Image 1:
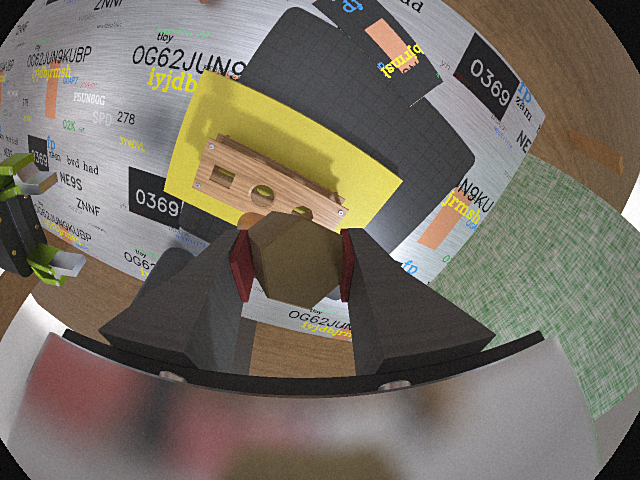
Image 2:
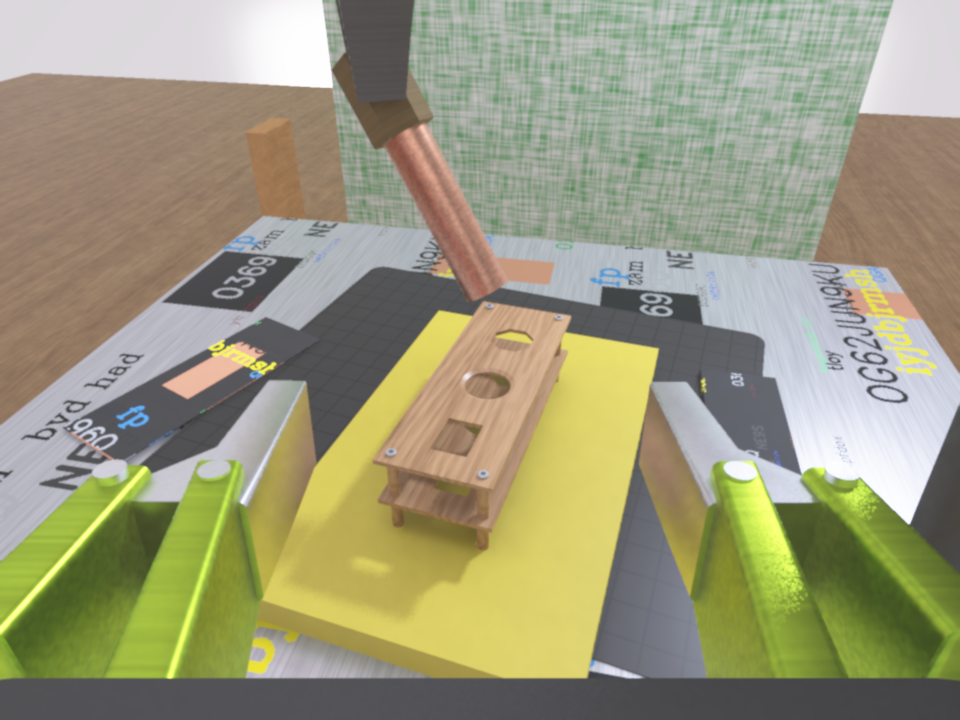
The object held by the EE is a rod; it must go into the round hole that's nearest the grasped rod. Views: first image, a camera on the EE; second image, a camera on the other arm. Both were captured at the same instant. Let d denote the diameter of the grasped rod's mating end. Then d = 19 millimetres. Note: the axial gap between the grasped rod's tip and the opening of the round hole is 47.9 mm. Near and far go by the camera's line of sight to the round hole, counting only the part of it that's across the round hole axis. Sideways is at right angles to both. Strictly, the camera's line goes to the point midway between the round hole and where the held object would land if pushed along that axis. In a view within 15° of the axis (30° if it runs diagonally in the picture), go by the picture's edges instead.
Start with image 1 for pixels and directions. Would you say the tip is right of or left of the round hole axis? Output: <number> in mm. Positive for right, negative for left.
0.1

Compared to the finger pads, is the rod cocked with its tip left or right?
left

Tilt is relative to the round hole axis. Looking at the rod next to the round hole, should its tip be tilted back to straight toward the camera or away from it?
Its tip should be tilted back toward the camera.

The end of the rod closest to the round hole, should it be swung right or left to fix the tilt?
It should be swung right.
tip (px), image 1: (250, 225)
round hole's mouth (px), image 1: (262, 196)
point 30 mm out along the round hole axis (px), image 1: (255, 213)
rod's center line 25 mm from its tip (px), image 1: (256, 230)
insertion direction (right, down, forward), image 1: [-0.01, -0.59, 0.81]
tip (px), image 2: (487, 290)
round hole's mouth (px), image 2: (487, 383)
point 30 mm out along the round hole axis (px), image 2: (488, 327)
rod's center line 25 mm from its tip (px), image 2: (459, 237)
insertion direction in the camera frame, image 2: [0.00, 0.82, 0.57]
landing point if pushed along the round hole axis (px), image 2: (487, 383)
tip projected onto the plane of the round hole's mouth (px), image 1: (262, 196)
